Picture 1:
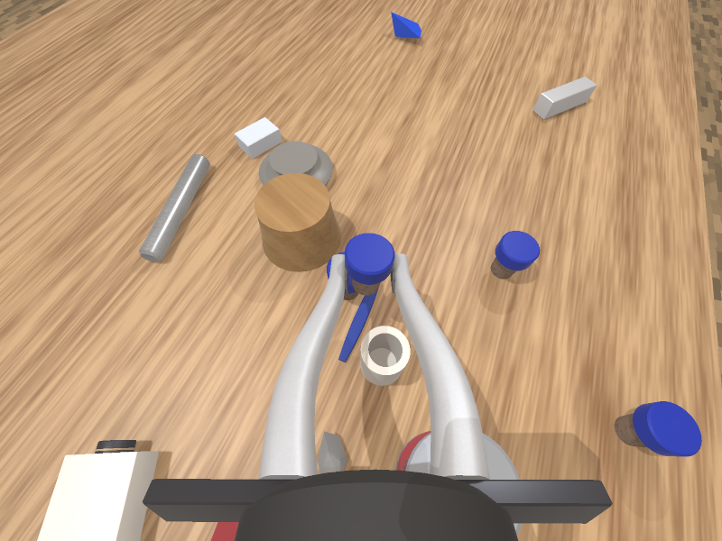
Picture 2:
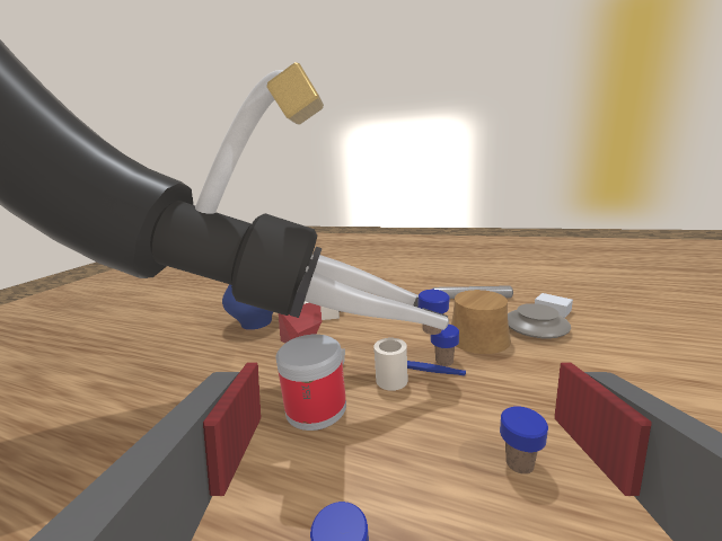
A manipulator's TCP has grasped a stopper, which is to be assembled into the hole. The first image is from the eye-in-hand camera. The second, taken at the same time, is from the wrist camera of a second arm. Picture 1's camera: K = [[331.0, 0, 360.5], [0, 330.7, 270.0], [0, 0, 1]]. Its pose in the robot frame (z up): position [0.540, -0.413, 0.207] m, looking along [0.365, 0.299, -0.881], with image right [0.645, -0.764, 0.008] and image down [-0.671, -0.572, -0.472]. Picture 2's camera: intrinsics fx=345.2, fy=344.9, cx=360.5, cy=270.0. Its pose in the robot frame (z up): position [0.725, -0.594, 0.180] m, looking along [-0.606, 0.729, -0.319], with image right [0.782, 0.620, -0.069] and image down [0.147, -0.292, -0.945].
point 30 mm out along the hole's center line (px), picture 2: [388, 312]
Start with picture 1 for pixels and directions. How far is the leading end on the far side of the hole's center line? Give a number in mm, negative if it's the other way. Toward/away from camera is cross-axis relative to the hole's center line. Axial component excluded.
34.3
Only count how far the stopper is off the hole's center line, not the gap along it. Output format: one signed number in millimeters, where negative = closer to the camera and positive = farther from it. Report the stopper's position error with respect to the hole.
34.3
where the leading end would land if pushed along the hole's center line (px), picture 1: [365, 287]
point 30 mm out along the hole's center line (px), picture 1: [390, 332]
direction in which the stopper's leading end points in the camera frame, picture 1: [-0.05, 0.51, 0.86]
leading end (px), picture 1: [365, 283]
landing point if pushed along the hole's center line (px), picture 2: [432, 336]
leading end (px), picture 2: [432, 329]
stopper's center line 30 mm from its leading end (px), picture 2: [433, 296]
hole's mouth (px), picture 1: [385, 349]
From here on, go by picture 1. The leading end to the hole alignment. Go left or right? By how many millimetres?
right, 15.3 mm
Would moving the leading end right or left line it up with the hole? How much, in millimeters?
right, 15.3 mm
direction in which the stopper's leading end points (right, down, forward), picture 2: [0.03, 0.93, 0.36]
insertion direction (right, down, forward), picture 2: [0.07, 0.95, 0.32]
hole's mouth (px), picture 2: [390, 345]
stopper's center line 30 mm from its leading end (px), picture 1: [369, 253]
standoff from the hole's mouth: 6.0 mm
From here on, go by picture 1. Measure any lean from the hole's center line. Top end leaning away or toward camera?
away
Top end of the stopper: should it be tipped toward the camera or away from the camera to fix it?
toward
